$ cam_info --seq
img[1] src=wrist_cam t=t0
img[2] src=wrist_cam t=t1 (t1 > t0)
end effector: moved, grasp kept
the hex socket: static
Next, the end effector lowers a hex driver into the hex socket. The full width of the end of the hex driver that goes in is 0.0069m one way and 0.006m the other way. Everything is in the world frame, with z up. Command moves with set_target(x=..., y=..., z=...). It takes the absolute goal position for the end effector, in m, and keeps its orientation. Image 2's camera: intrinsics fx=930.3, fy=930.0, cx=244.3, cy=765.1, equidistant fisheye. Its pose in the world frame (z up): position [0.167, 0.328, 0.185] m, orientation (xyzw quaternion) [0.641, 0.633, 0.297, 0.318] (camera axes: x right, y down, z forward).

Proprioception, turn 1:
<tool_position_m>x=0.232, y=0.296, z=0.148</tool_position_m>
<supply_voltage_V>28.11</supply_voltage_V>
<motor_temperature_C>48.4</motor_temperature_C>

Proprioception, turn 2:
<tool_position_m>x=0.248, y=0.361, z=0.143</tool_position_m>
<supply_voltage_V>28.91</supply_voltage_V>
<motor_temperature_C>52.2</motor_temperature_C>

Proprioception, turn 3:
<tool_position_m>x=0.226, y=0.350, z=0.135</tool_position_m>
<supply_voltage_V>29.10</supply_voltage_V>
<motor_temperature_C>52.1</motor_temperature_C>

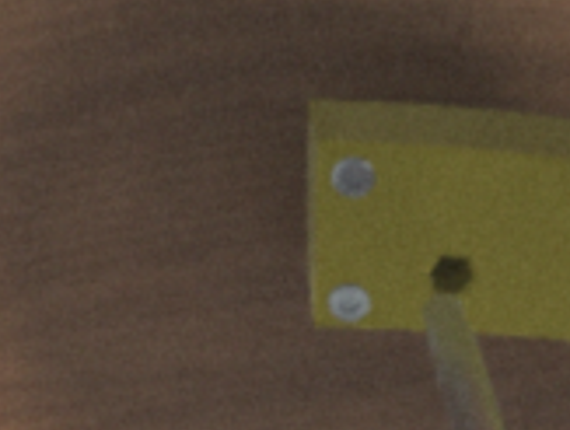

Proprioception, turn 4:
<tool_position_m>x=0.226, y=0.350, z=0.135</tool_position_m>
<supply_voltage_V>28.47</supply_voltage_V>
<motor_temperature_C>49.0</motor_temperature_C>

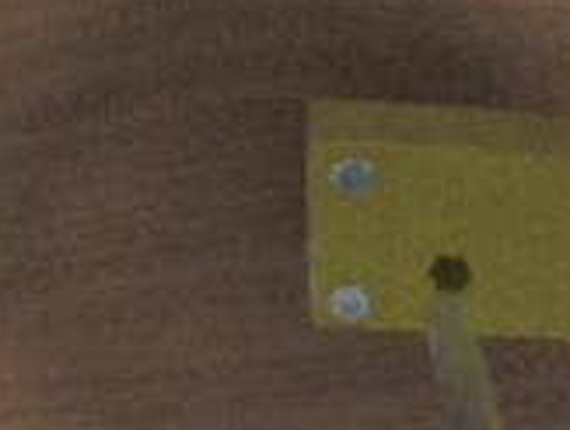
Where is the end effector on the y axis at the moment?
0.350 m
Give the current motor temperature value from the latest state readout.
49.0 C
